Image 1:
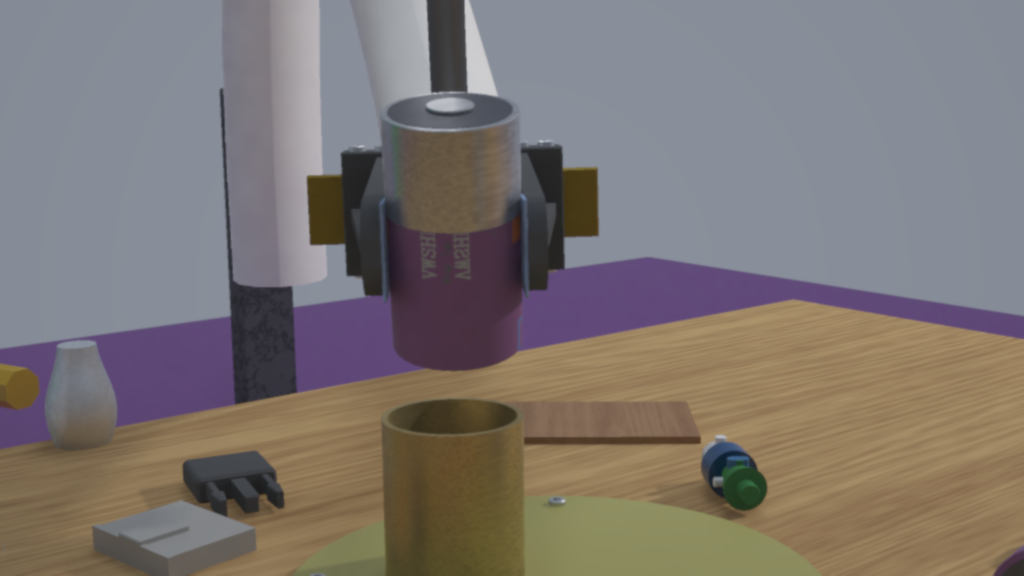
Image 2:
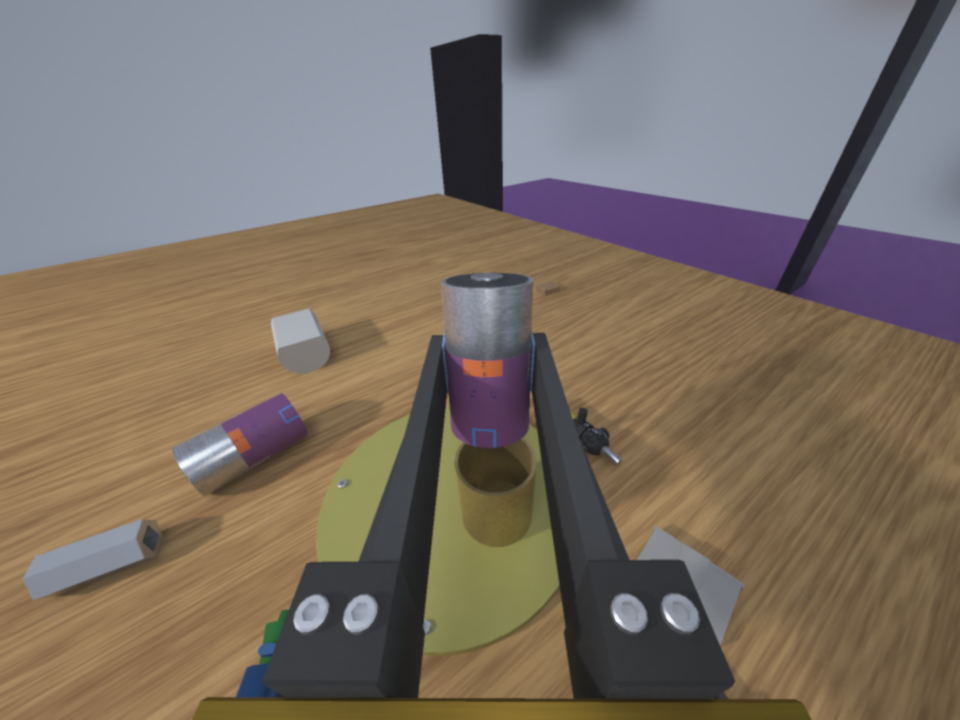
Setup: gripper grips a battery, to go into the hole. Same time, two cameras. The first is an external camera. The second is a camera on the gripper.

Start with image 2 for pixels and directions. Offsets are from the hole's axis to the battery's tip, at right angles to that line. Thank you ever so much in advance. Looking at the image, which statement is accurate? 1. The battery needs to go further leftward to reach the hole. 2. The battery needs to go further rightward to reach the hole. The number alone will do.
2
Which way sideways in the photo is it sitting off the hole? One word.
left
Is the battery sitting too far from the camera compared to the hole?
Yes
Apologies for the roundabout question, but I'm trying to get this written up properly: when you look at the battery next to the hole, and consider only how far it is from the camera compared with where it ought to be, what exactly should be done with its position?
Move it closer to the camera
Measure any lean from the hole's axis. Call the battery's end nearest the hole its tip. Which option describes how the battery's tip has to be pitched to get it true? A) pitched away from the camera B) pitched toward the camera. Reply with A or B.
A
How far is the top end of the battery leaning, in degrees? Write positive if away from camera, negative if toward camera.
+14°
